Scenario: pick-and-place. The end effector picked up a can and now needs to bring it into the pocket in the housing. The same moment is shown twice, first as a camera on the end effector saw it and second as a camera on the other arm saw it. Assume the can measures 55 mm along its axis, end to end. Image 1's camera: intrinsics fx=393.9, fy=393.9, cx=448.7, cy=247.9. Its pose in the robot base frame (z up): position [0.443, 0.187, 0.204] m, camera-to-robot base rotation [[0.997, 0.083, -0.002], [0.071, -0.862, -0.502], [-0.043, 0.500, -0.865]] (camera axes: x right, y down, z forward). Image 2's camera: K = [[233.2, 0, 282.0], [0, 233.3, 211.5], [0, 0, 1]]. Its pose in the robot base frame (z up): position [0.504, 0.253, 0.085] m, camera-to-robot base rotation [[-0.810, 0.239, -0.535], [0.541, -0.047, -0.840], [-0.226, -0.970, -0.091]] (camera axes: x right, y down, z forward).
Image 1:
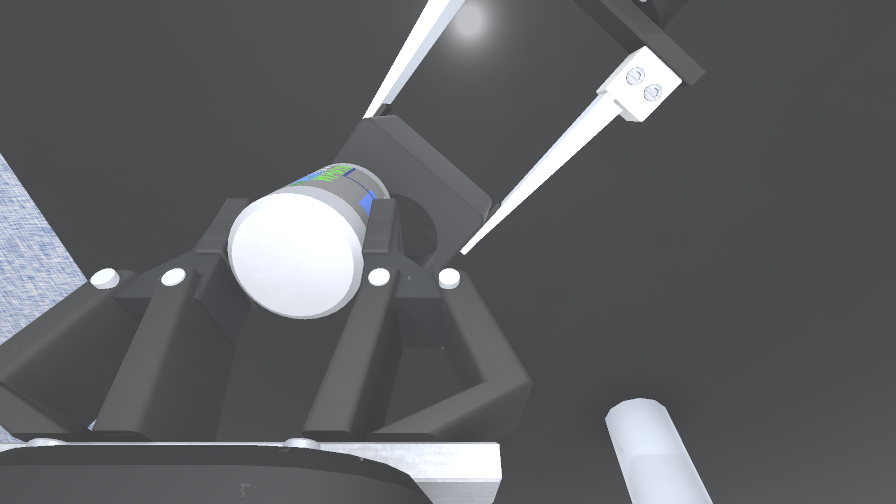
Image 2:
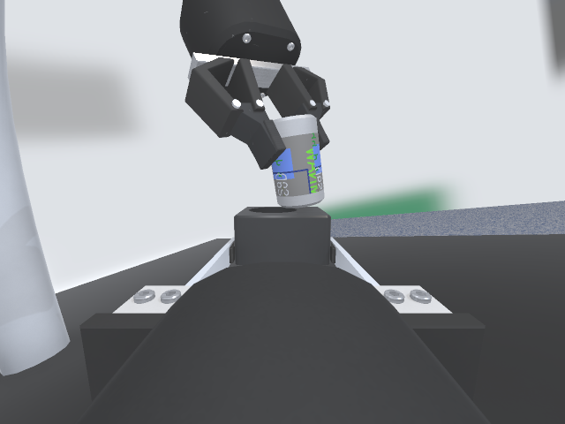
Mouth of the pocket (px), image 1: [394, 237]
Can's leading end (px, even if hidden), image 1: [348, 207]
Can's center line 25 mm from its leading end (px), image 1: [329, 226]
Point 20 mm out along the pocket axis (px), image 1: [375, 255]
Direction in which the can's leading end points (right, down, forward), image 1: [0.00, -0.34, 0.94]
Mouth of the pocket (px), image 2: [273, 209]
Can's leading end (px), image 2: [301, 202]
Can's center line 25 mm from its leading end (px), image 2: [296, 166]
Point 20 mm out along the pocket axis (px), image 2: [272, 180]
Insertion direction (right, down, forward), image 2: [0.00, 0.99, 0.13]
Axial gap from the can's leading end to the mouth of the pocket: 5.1 mm
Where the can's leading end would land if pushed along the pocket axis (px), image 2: [301, 209]
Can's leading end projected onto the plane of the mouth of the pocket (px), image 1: [354, 204]
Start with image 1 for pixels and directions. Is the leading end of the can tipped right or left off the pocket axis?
Left
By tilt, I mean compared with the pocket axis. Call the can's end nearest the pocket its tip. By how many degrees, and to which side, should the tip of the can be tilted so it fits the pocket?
11° to the right
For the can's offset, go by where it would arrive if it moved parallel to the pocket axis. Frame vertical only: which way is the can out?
Toward the top
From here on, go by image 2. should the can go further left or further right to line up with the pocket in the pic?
further left
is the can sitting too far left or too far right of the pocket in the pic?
too far right
